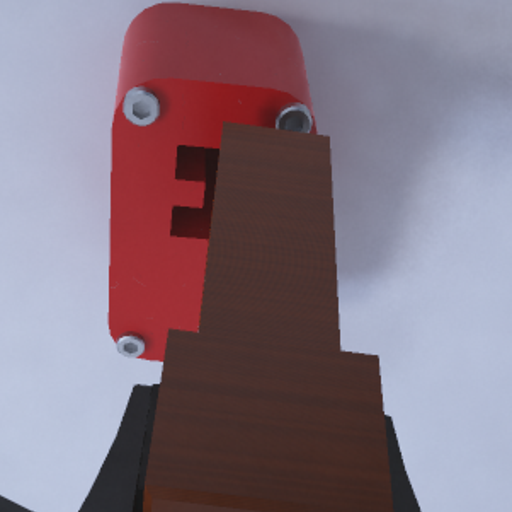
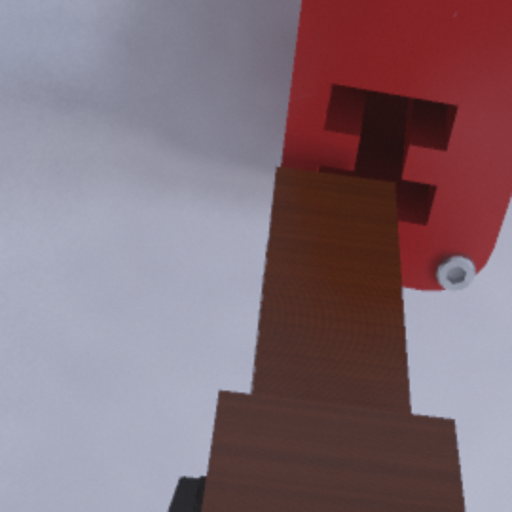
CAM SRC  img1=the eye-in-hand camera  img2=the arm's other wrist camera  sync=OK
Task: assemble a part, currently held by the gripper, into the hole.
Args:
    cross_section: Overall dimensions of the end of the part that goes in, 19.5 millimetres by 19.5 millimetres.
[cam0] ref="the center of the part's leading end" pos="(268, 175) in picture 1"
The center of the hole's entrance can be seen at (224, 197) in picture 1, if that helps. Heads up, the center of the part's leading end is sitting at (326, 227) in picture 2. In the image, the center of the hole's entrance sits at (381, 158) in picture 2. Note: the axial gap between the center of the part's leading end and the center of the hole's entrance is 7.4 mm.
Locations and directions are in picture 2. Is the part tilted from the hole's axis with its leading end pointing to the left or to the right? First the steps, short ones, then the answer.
Leading end at (326, 227)
50 mm back along its center line: (321, 418)
If it were straight, that would be at (292, 415)
The difference has a component of 28.7 px to the right
At about 7.39 px/mm, that's 28.7 / 7.39 = 3.9 mm
Its tail end leans asin(3.9 / 50) = 4° that way, so its leading end points to the left
Final answer: Left

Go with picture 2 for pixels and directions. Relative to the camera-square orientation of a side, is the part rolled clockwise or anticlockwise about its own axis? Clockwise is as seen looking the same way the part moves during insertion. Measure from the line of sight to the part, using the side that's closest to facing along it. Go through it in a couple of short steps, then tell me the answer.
Across its leading end, its midline runs from (273, 220) to (378, 234)
Square to the camera, that would run from (273, 227) to (379, 228)
So it's rolled about 8° clockwise
Final answer: Clockwise

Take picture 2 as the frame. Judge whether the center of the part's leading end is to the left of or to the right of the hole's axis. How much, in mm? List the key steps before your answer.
Leading end at (326, 227), hole at (381, 158)
Gap along the axis ≈ 7.4 mm
Pushed straight in, it lands at (330, 206)
Its miss has a component of 43.5 px to the left
Scale that way ≈ 5.82 px/mm
Offset = 43.5 / 5.82 = 7.5 mm
Final answer: Left, 7.5 mm

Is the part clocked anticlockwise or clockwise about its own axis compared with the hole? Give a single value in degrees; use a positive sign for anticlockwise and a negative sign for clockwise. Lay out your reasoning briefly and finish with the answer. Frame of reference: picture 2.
Across its leading end, its midline runs from (273, 220) to (378, 234)
Matched to the hole, that would run from (273, 220) to (378, 234)
So it's rolled about 0°
Final answer: 0

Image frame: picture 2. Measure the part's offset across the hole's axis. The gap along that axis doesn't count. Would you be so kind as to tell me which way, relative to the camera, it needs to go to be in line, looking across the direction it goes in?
Toward the camera

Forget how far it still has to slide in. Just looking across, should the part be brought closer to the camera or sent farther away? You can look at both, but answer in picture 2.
closer
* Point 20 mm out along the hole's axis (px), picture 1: (226, 256)
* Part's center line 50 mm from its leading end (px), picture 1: (260, 351)
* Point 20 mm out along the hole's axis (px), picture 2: (374, 217)
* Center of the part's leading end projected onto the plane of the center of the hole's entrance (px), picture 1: (266, 155)

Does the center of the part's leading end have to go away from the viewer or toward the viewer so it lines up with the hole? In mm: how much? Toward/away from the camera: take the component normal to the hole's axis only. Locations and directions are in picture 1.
Away, 8.3 mm

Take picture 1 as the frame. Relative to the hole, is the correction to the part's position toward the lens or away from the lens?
Away from the lens
